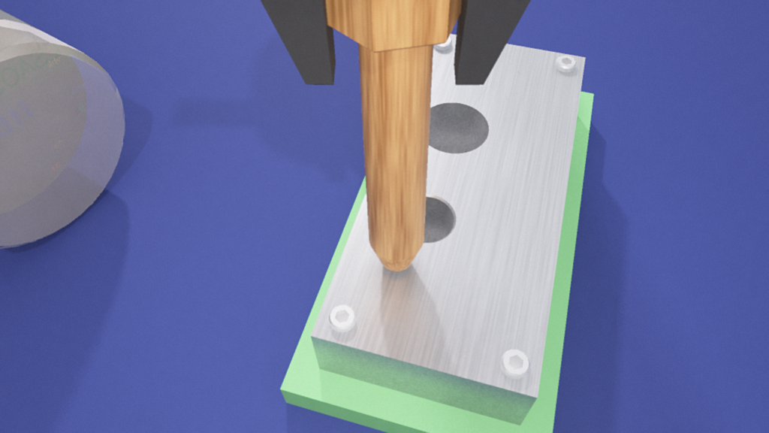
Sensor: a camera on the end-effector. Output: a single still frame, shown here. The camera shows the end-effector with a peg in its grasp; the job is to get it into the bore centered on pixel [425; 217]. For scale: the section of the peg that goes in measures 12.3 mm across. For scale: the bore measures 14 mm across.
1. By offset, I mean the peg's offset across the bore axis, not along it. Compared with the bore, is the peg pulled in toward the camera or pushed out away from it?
Pulled in
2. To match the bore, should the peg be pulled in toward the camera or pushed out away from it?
Pushed out
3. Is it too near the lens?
Yes
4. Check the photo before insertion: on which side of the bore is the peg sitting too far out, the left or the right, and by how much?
The left, 6.5 mm
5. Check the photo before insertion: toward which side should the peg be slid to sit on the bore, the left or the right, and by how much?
The right, 6.5 mm
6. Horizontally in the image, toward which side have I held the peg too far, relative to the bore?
The left.
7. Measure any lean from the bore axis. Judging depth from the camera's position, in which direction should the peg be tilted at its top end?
Toward the camera's position
